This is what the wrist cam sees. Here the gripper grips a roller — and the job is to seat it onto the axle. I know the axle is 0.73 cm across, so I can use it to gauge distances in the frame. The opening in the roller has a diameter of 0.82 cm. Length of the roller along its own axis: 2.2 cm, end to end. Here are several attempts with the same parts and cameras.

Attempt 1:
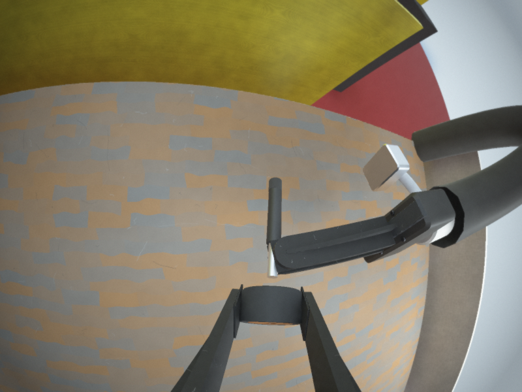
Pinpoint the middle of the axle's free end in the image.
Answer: [272, 277]
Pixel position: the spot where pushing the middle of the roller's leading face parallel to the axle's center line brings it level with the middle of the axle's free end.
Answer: [272, 277]
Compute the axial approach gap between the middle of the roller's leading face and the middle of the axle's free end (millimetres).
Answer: 10.5

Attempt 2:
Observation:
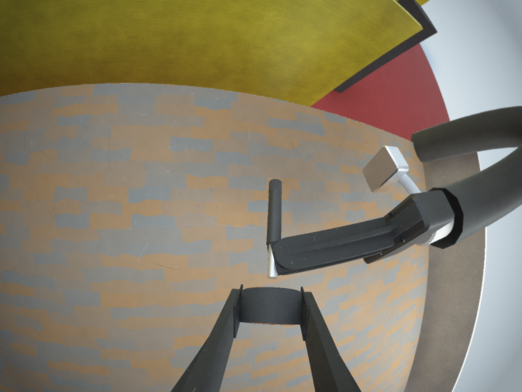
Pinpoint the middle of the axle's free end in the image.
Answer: [272, 277]
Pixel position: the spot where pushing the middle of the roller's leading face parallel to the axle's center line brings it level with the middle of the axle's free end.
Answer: [272, 277]
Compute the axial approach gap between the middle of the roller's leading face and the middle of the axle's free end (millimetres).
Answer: 10.7

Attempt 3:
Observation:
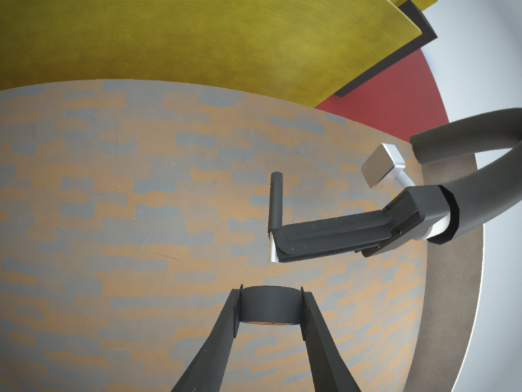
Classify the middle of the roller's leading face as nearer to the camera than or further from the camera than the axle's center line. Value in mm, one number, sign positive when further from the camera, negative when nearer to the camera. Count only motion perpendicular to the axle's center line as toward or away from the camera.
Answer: -2.1
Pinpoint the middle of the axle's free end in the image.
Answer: [273, 263]
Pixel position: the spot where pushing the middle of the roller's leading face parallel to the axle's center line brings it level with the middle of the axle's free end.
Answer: [273, 262]
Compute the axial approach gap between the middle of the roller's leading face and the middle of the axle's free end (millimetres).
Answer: 21.5

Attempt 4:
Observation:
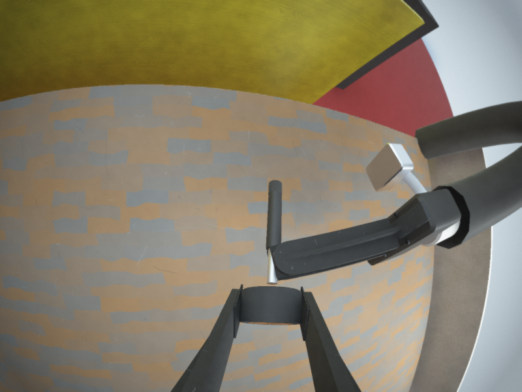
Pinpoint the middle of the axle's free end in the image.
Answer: [272, 283]
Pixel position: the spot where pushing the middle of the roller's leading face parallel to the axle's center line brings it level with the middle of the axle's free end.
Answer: [271, 284]
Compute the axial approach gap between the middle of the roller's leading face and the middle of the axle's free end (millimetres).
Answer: 5.6

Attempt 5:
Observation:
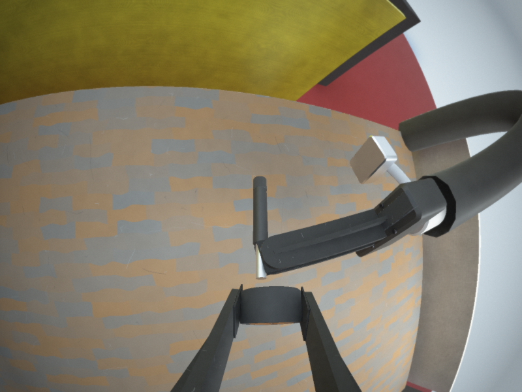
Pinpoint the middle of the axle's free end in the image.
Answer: [261, 278]
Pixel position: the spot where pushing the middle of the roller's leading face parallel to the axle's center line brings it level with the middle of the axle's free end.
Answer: [270, 279]
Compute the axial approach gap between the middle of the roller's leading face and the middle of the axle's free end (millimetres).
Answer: 9.1

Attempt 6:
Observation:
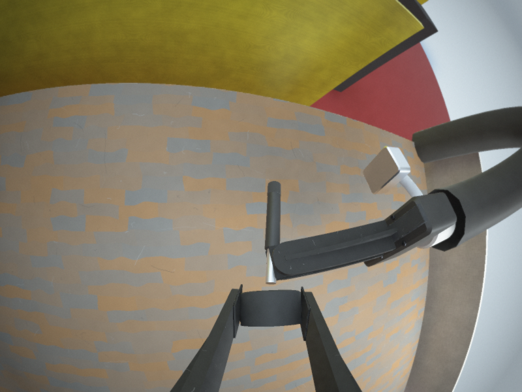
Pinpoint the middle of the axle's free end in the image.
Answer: [270, 283]
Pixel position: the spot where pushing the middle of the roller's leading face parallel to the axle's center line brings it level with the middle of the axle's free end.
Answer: [270, 283]
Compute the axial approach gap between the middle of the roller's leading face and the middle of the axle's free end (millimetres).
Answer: 6.9
